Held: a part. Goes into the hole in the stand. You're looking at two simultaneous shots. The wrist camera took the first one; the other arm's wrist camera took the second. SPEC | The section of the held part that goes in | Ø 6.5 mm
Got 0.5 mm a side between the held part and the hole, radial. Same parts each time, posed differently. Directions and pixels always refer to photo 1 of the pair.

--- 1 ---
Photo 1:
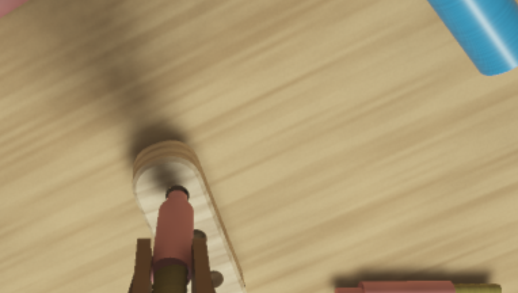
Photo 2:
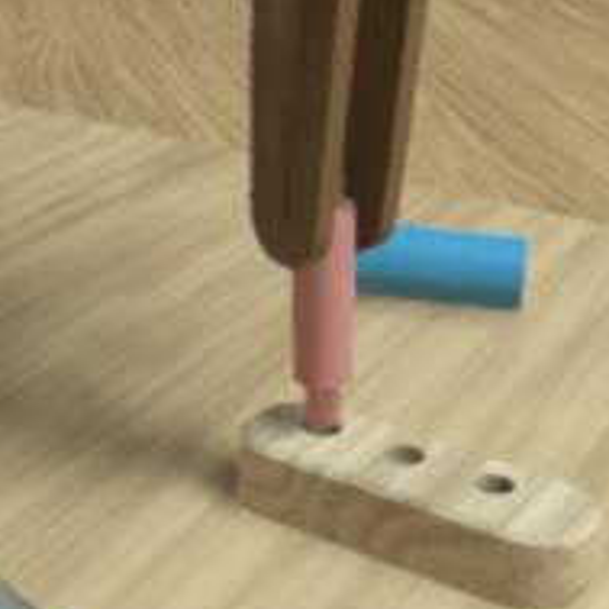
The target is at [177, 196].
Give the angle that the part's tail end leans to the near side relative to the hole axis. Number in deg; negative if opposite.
0

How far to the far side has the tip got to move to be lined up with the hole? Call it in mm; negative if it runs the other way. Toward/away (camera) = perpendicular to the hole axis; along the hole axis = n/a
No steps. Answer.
-0.2

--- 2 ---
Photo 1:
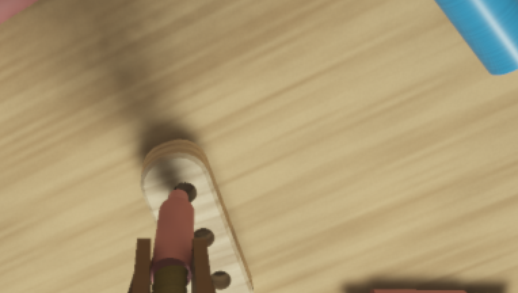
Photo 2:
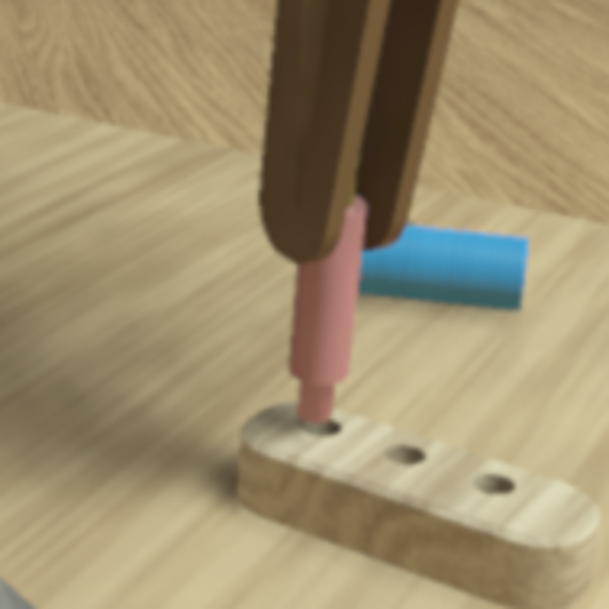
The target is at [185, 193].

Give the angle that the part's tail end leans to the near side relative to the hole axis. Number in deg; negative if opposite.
-4

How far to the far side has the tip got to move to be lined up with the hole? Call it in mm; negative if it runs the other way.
-0.3

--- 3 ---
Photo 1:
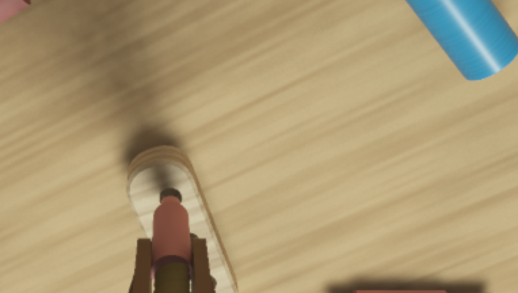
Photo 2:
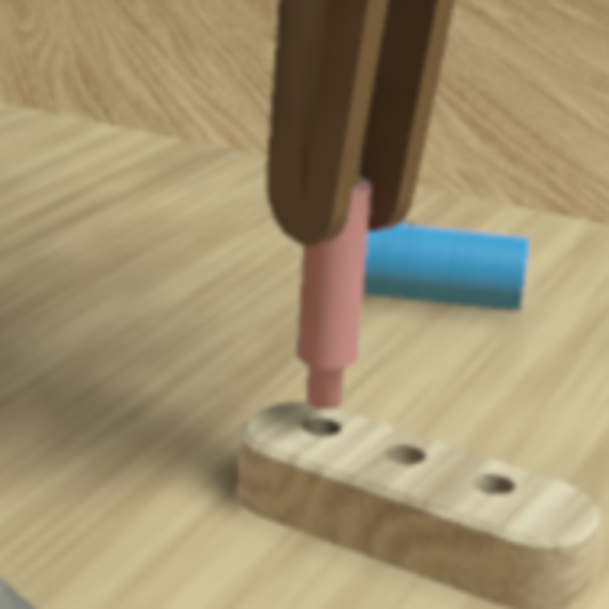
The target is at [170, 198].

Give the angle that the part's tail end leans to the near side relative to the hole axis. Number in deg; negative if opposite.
0

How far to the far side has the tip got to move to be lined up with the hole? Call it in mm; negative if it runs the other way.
0.1

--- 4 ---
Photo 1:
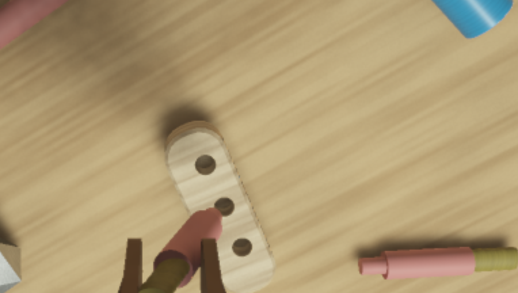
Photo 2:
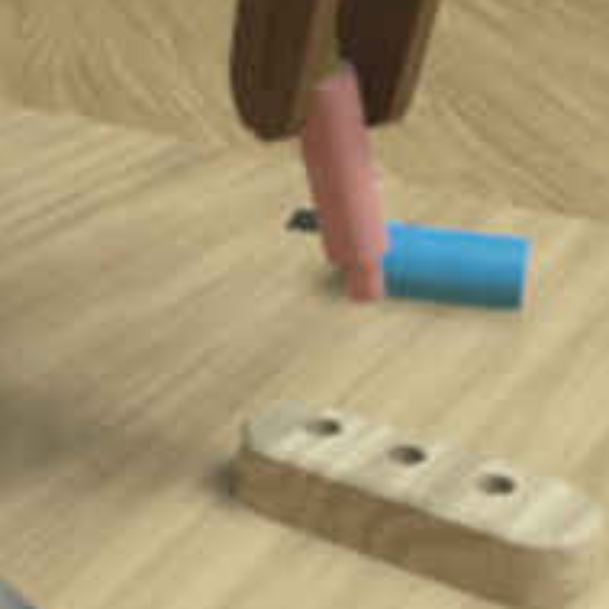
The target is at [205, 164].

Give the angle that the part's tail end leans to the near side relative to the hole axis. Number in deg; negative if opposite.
4

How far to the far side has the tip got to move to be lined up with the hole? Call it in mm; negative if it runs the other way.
-8.7

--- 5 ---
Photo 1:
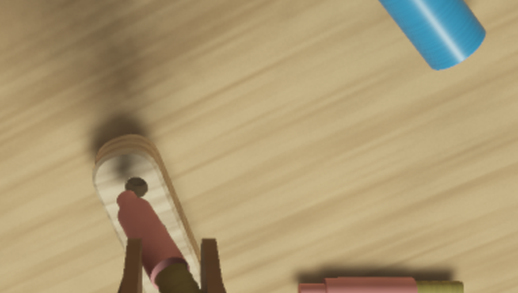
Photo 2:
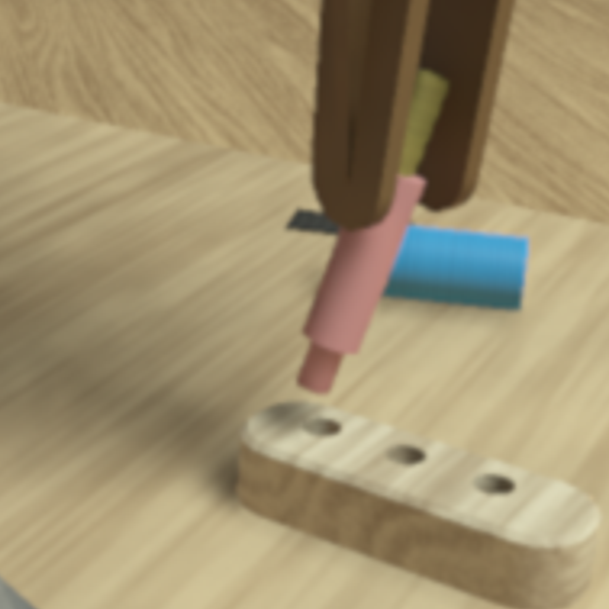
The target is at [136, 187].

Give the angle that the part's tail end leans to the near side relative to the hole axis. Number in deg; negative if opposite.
-1

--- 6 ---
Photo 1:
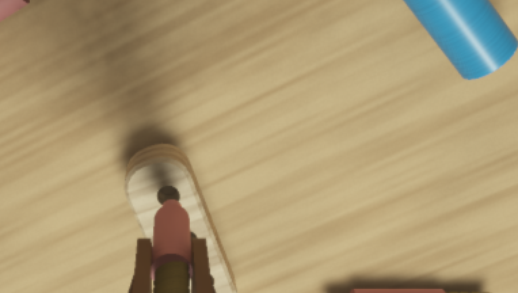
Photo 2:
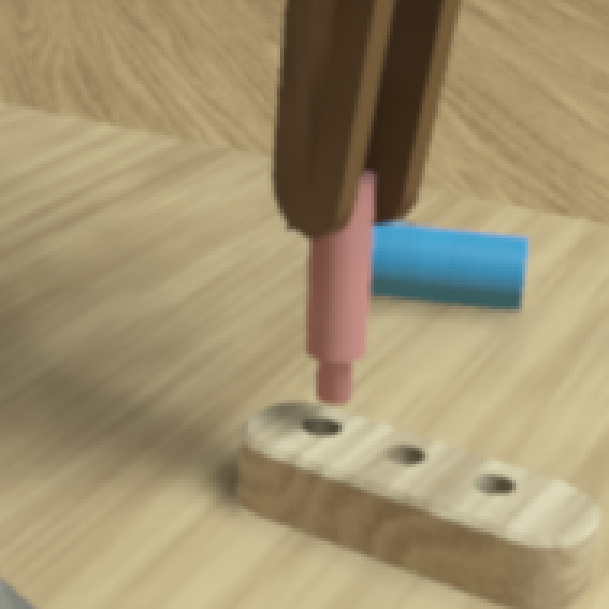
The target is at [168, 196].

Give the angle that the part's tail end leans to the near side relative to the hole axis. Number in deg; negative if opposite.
2

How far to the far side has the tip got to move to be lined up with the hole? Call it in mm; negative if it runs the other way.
-1.3
